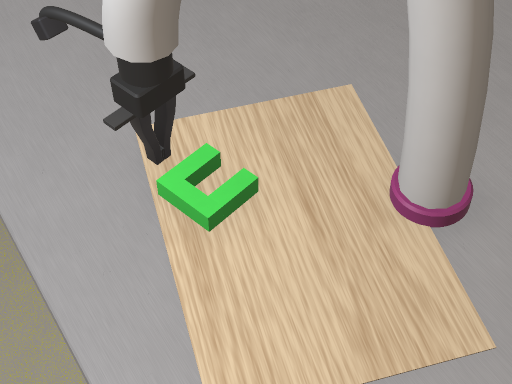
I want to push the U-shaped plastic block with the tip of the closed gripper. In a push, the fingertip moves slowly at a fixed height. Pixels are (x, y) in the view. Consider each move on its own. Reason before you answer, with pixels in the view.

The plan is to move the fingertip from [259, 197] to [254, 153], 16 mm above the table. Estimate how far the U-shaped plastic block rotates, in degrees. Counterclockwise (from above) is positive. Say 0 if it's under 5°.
Center of mass: [204, 188]
Looking along the push, its line passes 60 mm right of the center of mass.
Pushing on the right turns it counterclockwise.
Answer: 30

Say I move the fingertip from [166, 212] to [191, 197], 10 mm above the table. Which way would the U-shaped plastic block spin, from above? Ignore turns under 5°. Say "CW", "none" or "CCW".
Center of mass: [204, 188]
Looking along the push, its line passes 1 mm left of the center of mass.
That leaves almost no lever to turn it.
Answer: none

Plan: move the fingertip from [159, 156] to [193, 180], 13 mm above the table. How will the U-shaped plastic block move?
Center of mass: [204, 188]
Looking along the push, its line passes 1 mm right of the center of mass.
That leaves almost no lever to turn it.
Answer: It slides along with almost no turn.

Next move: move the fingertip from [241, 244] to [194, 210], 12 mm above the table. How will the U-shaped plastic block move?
Center of mass: [204, 188]
Looking along the push, its line passes 29 mm left of the center of mass.
Pushing on the left turns it clockwise.
Answer: It slides, and turns clockwise by about 15° (seen from above).

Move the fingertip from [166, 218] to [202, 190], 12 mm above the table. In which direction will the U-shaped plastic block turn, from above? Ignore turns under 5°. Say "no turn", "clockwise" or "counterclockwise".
Center of mass: [204, 188]
Looking along the push, its line passes 1 mm right of the center of mass.
That leaves almost no lever to turn it.
Answer: no turn

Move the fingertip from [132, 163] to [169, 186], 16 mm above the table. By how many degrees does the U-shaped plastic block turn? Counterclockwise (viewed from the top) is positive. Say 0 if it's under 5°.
Center of mass: [204, 188]
Looking along the push, its line passes 24 mm right of the center of mass.
Pushing on the right turns it counterclockwise.
Answer: 7
